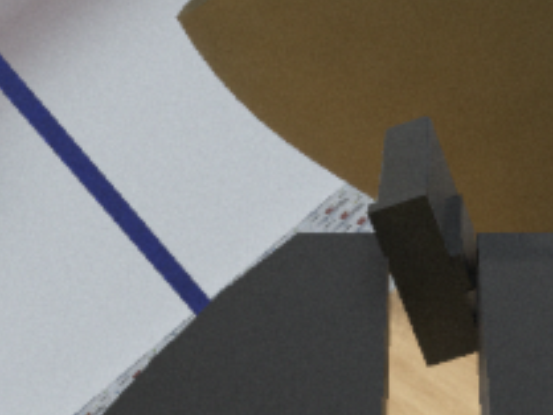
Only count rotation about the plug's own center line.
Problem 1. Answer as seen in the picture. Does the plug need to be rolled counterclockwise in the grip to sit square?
No
